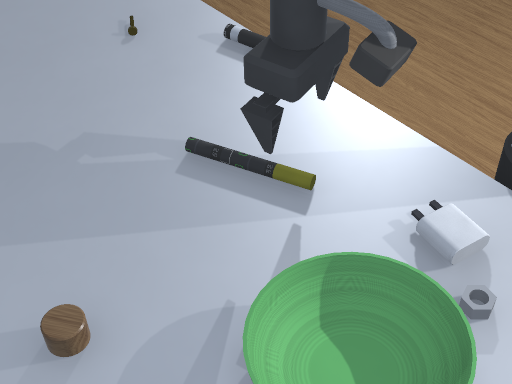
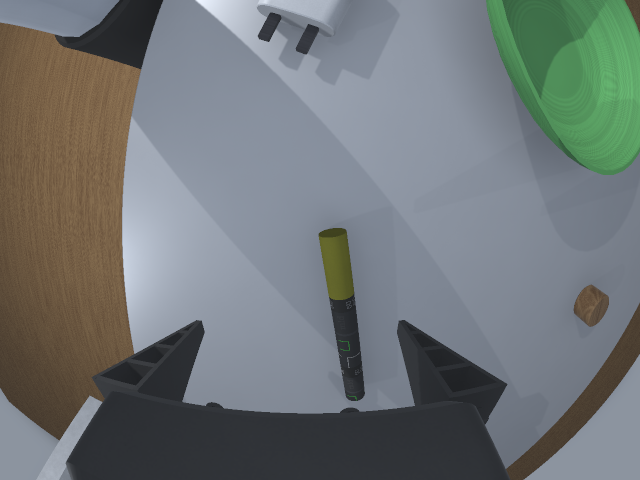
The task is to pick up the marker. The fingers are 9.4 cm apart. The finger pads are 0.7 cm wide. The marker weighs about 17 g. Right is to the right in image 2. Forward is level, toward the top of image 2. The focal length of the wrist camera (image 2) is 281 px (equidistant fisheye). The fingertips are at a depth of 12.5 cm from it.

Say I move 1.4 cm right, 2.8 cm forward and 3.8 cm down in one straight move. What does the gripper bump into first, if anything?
Nothing
